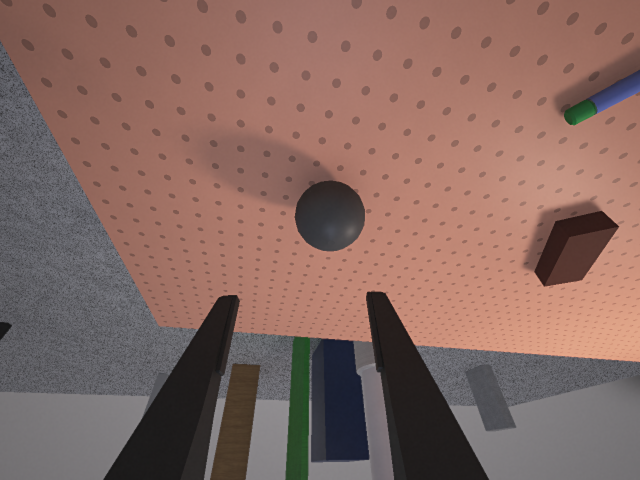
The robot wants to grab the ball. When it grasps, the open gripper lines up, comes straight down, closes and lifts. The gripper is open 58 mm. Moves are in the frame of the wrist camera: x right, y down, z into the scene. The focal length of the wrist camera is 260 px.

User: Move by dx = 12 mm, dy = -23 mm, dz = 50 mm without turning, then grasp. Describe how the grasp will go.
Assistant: It slips out as the fingers close.

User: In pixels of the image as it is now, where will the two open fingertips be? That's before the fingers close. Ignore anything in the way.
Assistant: (281, 245) and (371, 242)

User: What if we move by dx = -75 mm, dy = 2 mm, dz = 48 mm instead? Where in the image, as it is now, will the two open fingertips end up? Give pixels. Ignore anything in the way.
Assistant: (145, 283) and (235, 281)

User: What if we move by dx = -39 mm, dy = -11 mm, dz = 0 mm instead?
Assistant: (154, 273) and (281, 270)

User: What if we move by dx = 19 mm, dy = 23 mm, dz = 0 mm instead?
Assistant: (279, 347) and (407, 345)

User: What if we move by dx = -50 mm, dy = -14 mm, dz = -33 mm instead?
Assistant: (56, 277) and (231, 272)
